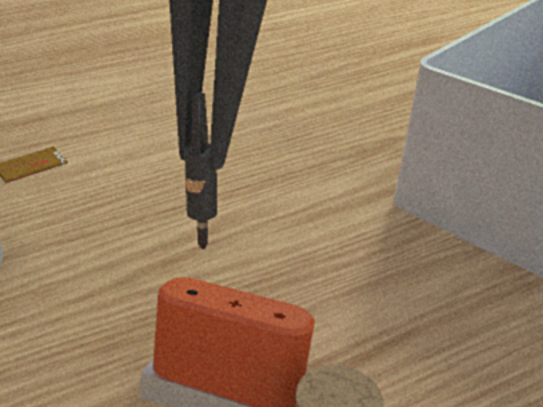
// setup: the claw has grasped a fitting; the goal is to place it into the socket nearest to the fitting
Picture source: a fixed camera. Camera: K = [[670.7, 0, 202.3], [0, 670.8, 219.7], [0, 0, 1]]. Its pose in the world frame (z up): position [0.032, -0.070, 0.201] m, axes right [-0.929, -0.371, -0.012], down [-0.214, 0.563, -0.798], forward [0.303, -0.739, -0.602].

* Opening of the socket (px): (192, 292)
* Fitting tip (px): (203, 248)
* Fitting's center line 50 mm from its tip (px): (199, 112)
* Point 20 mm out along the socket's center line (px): (197, 240)
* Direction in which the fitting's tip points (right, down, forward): [0.02, 0.87, 0.50]
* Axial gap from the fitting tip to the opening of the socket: 15.5 mm
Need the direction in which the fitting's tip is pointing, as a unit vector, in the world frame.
[-0.06, 0.11, -0.99]
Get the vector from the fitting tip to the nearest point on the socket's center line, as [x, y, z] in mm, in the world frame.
[0.8, 4.3, 1.2]
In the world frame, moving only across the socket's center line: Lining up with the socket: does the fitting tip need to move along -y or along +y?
+y
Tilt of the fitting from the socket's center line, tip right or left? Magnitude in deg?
Right, 6 deg
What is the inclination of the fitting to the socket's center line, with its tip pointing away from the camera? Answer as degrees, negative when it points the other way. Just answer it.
8
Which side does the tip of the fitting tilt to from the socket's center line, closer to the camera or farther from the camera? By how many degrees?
Farther, 8 deg
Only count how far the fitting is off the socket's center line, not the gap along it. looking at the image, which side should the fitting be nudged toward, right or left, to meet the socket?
left
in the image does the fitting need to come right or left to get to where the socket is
left
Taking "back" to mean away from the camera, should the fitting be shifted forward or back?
forward
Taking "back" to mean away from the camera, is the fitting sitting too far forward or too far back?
too far back
